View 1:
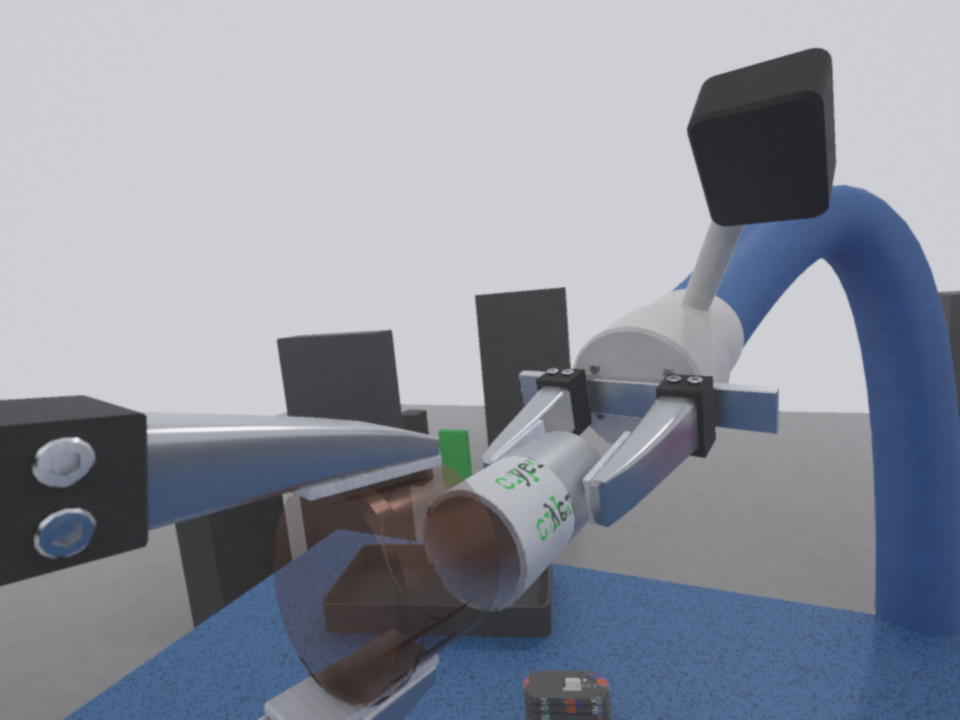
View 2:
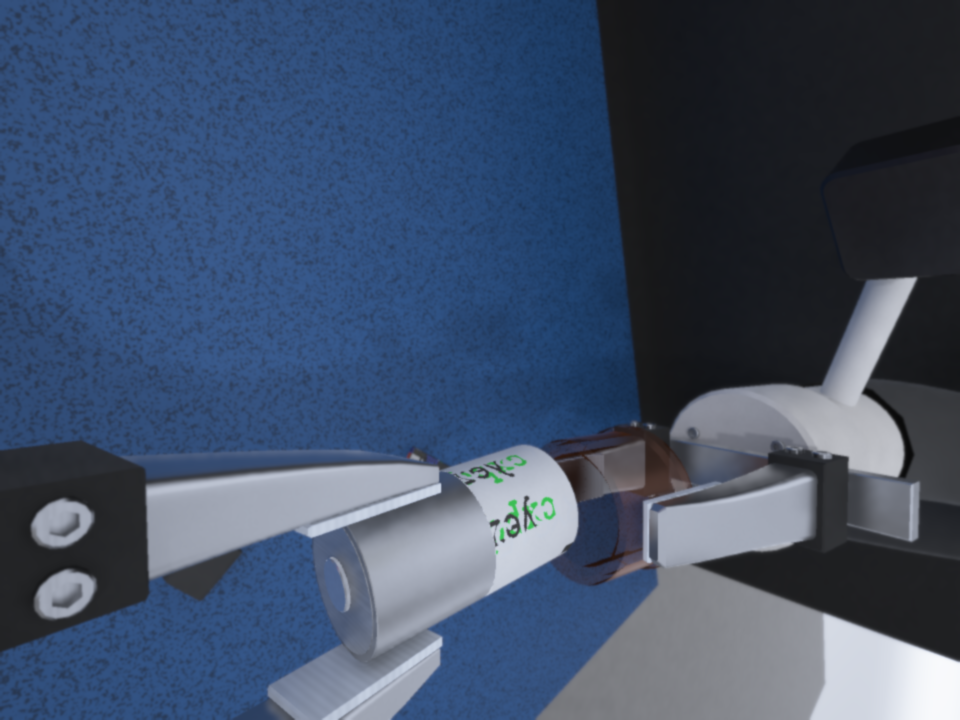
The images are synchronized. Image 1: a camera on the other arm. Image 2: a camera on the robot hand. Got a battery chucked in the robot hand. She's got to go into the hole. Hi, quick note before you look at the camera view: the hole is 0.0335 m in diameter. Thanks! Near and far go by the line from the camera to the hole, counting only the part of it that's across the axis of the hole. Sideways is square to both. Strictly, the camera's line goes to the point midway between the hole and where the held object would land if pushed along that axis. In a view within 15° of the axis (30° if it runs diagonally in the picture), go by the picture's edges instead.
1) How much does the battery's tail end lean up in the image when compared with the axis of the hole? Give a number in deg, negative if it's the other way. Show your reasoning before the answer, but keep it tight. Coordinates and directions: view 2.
Tip at [534, 499]
50 mm back along its center line: [384, 564]
If it were straight, that would be at [373, 536]
The difference has a component of 29.4 px down in the image
At about 4.46 px/mm, that's 29.4 / 4.46 = 6.6 mm
Its tail end leans asin(6.6 / 50) = 8° that way, so its tip points up in the image
Final answer: -8
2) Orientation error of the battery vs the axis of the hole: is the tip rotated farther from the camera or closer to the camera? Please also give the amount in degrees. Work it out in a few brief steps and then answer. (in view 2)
If it were straight, the battery would be seen about 53° from end-on
It's seen about 49° from end-on
Its tail end leans 53 - 49 = 4° closer to the camera, so its tip points farther from the camera
Final answer: farther, 4°
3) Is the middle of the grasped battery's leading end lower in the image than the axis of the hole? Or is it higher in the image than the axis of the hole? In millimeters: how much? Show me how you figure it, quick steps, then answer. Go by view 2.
Tip at [534, 499], hole at [570, 510]
Gap along the axis ≈ 10.5 mm
Pushed straight in, it lands at [561, 493]
Its miss has a component of 18.6 px up in the image
Scale that way ≈ 3.45 px/mm
Offset = 18.6 / 3.45 = 5.4 mm
Final answer: higher, 5.4 mm
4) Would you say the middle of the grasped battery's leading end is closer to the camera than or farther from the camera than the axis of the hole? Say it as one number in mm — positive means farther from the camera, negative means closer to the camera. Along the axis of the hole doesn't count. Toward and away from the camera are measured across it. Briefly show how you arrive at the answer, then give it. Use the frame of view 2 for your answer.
View 2: tip at [534, 499], hole at [570, 510]
View 1: tip at [470, 551], hole at [431, 544]
Let g be the gap along the axis, d the offset away from view 2's camera, and s the offset downward in view 2
s ≈ -5.4 mm
In view 2 it looks 9.1 mm out along the axis: 0.76 g + 0.65 d + 0.01 s = 9.1
In view 1 it looks 8.8 mm out along the axis: 0.75 g - 0.54 d - 0.38 s = 8.8
Solving: g = 10.4 mm, d = 1.9 mm
Final answer: 1.9
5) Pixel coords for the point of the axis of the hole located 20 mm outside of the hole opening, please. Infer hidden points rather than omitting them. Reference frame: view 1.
[481, 522]
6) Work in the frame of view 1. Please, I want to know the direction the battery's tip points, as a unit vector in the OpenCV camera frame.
[-0.55, 0.14, -0.82]
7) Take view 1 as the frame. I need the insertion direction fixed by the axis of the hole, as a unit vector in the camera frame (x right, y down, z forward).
[-0.63, 0.02, -0.78]
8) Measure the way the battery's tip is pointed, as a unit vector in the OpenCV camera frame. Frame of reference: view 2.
[0.77, -0.12, 0.63]
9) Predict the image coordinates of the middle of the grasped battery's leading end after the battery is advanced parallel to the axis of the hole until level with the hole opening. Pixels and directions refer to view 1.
[443, 564]
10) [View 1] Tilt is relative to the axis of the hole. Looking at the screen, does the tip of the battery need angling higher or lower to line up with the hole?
Higher
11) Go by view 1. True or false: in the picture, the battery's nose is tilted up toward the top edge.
False
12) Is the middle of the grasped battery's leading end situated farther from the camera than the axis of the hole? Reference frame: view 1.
no
